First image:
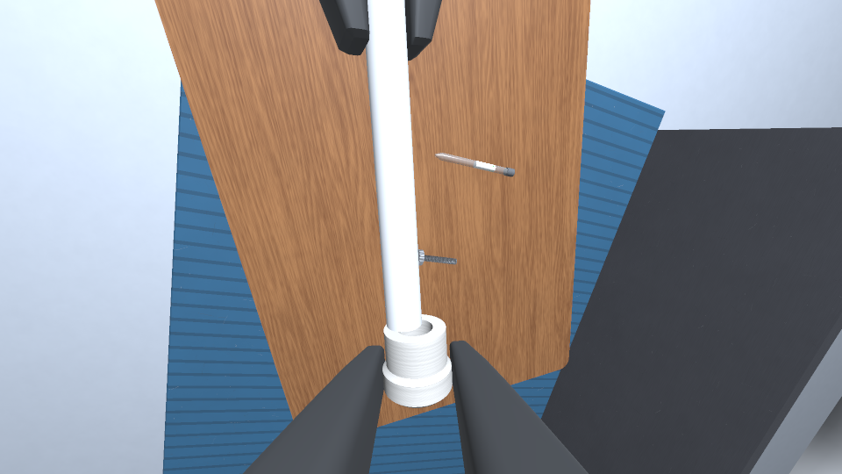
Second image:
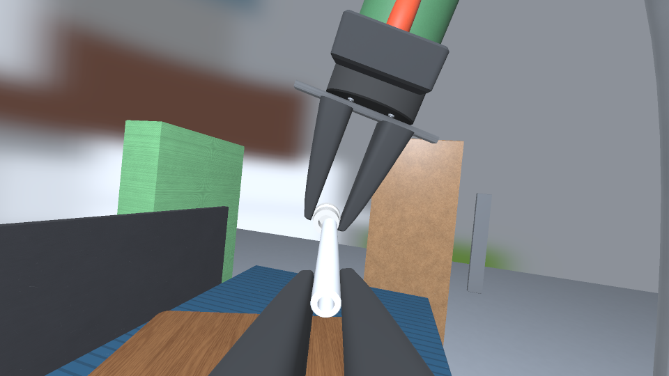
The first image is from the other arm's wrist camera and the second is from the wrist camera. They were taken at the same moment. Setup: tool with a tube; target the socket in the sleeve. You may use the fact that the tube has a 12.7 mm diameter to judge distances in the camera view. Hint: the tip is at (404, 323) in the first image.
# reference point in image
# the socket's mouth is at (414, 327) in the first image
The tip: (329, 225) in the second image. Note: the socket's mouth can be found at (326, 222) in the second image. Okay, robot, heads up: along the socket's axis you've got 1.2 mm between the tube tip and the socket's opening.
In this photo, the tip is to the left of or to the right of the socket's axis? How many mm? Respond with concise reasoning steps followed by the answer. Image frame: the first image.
Tip at (404, 323), socket at (414, 327)
Gap along the axis ≈ 1.2 mm
Pushed straight in, it lands at (404, 326)
Its miss has a component of 10.2 px to the left
Scale that way ≈ 2.78 px/mm
Offset = 10.2 / 2.78 = 3.7 mm
Final answer: 3.7 mm left
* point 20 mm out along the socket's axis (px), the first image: (411, 273)
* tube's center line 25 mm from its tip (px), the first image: (399, 256)
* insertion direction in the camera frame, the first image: [0.05, 0.98, 0.18]
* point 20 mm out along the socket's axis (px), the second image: (325, 230)
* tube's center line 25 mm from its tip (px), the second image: (329, 235)
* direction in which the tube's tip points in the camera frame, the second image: [0.00, -0.14, 0.99]
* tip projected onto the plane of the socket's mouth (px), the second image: (329, 225)

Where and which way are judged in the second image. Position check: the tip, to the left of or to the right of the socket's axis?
right
